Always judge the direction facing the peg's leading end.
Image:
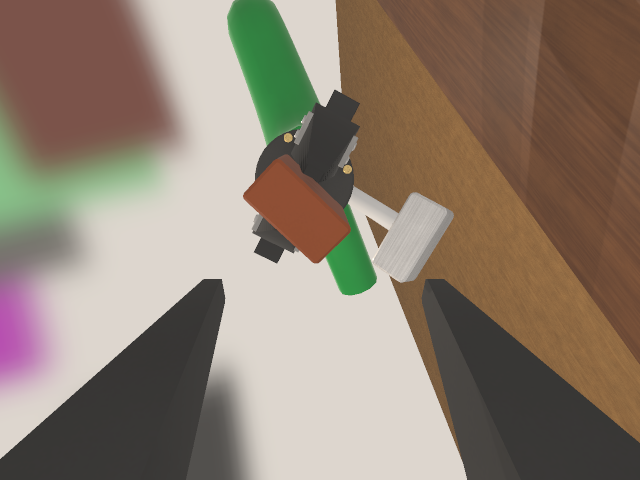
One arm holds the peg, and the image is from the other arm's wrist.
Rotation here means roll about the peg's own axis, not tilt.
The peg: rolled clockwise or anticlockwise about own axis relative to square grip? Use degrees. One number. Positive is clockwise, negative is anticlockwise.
17

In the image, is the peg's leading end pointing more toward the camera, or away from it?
Toward
